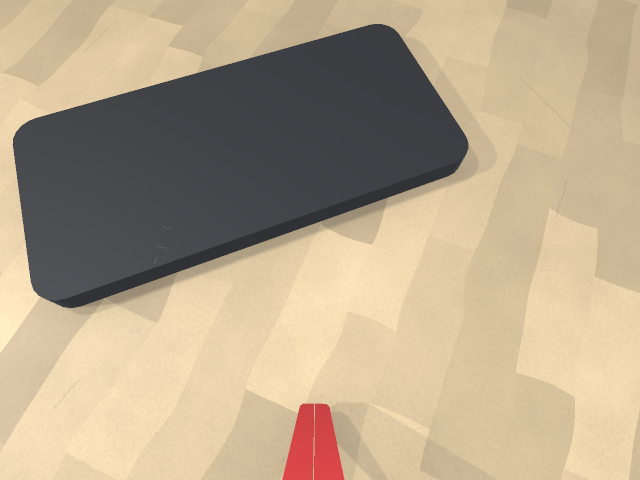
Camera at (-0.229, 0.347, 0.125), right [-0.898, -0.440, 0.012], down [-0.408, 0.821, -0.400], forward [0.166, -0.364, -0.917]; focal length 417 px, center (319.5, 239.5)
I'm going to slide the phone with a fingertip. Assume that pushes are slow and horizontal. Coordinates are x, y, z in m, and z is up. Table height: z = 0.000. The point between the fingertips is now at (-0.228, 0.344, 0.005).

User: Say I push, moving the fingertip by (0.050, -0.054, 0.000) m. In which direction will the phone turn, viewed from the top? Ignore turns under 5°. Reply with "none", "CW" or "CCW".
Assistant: none
